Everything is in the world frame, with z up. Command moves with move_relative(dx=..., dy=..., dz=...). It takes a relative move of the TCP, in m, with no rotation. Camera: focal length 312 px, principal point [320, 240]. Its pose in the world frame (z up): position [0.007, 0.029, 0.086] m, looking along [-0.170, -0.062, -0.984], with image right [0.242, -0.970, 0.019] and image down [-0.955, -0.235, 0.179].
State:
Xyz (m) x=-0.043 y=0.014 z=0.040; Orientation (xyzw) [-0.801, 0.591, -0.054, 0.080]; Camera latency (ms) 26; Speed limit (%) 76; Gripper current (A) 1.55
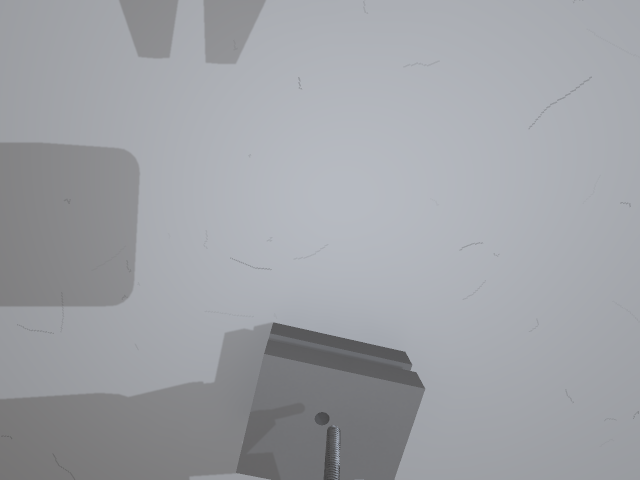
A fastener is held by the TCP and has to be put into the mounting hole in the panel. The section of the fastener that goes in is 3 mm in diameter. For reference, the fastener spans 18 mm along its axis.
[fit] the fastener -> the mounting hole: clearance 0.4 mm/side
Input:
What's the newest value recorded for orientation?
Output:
[-0.801, 0.591, -0.054, 0.080]
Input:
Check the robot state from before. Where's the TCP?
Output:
x=-0.043 y=0.014 z=0.040
